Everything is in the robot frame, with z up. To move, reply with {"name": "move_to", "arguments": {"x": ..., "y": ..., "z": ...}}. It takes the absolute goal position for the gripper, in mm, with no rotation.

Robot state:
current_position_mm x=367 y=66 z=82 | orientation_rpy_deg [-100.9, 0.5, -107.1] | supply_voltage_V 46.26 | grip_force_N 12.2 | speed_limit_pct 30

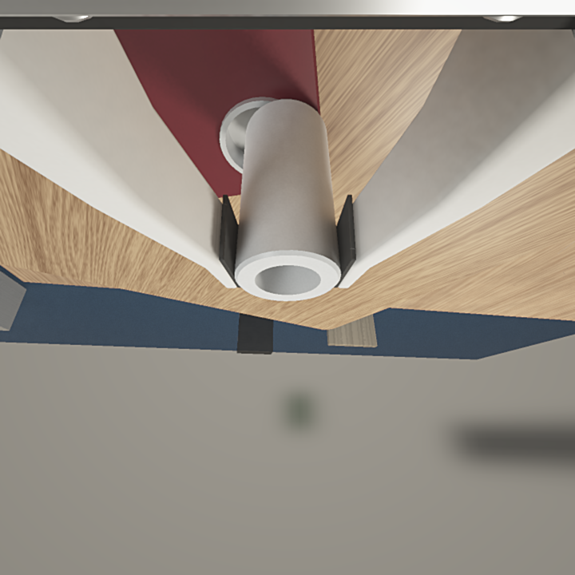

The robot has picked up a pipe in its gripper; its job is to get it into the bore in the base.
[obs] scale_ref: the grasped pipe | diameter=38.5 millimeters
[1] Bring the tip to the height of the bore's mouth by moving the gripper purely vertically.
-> {"name": "move_to", "arguments": {"x": 367, "y": 66, "z": 81}}
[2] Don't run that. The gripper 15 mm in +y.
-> {"name": "move_to", "arguments": {"x": 367, "y": 81, "z": 82}}
